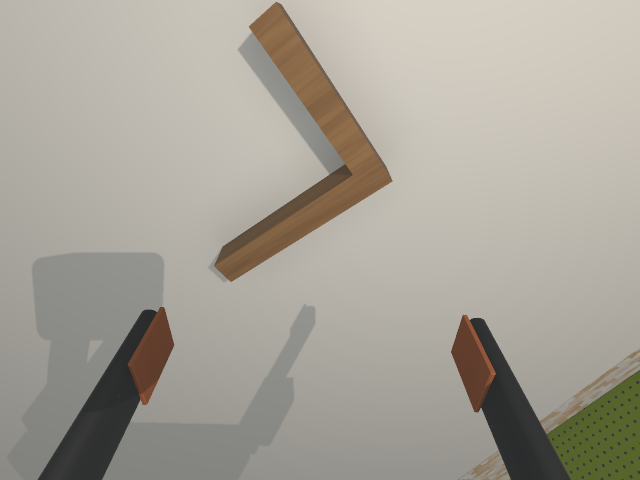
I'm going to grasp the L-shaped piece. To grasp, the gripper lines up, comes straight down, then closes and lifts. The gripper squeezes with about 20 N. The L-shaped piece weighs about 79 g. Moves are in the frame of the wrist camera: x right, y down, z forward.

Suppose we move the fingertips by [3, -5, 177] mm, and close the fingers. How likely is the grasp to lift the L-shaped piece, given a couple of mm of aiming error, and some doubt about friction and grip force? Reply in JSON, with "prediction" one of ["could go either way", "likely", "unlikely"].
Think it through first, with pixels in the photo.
Open fingertips: [261, 268] and [379, 271]
Their height above the table: 6 mm
Way in: clear.
Between the pads: nothing. They close 9 mm to the side of it.
Answer: {"prediction": "unlikely"}
